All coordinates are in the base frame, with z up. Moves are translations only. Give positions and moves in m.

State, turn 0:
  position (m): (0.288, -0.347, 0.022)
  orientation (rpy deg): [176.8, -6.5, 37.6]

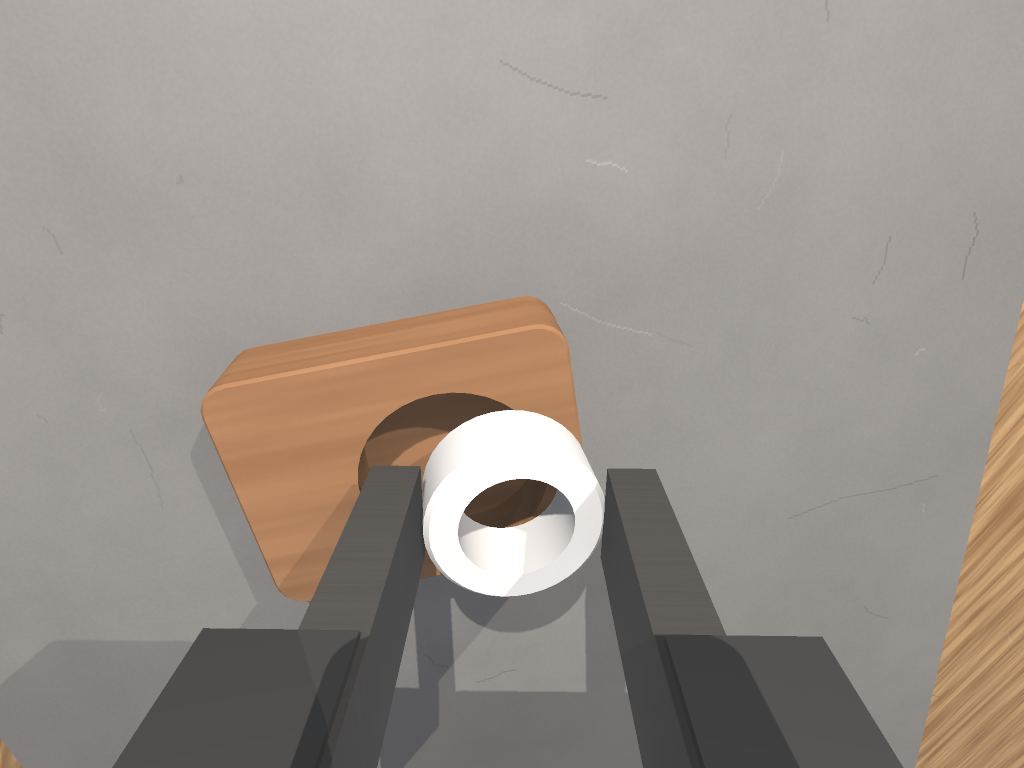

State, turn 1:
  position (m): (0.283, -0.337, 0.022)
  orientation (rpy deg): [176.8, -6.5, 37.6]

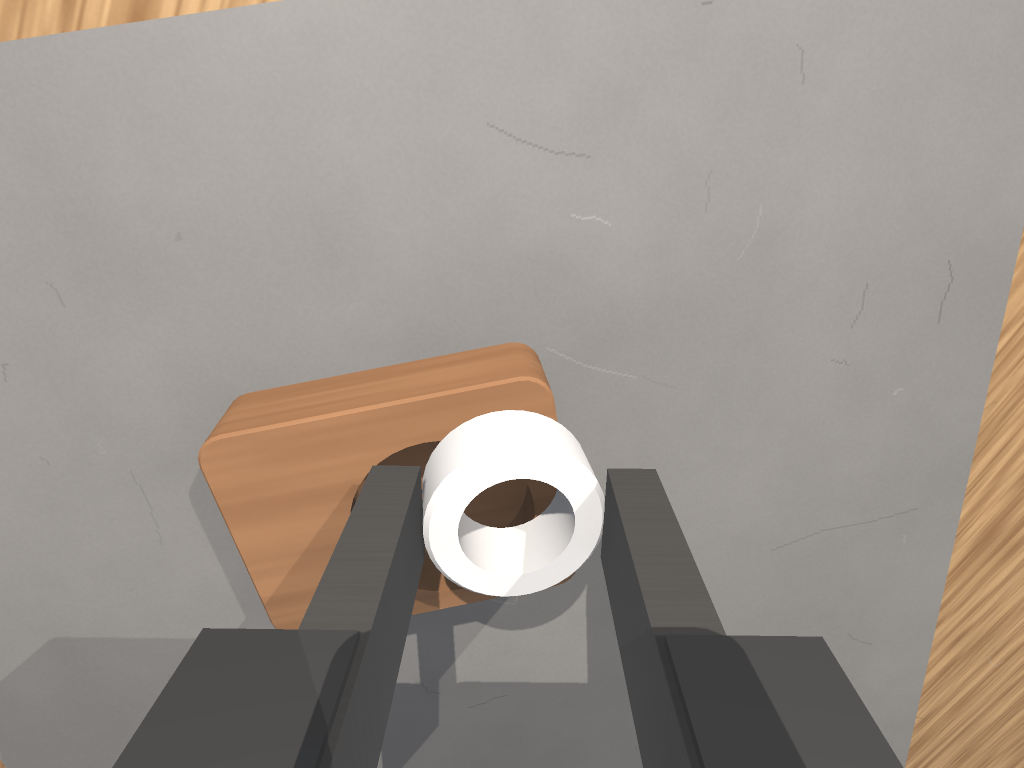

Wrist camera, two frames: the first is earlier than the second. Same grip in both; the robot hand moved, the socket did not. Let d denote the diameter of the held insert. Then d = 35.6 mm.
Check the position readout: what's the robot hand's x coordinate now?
0.283
